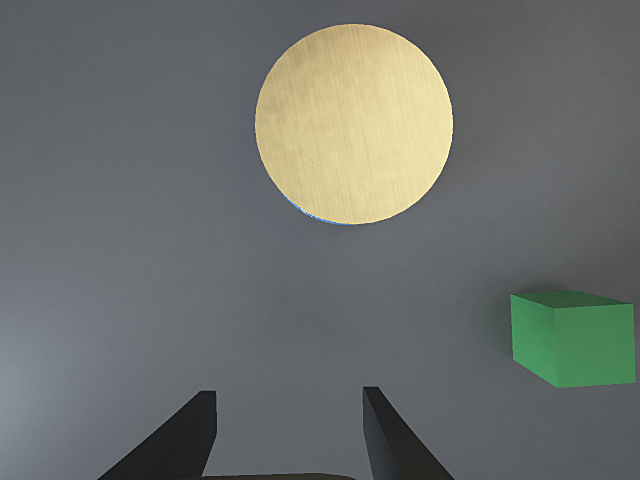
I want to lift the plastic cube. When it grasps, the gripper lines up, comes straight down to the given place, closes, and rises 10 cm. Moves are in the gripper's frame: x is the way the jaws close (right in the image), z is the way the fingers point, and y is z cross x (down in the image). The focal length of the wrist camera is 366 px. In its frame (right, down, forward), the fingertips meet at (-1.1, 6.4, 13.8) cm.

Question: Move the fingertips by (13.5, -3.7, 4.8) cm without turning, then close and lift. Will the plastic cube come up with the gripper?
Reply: Yes

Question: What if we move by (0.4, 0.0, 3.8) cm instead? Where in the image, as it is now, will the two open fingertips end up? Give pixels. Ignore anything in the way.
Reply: (246, 372) and (360, 370)

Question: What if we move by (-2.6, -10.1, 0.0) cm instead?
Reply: (137, 142) and (288, 140)
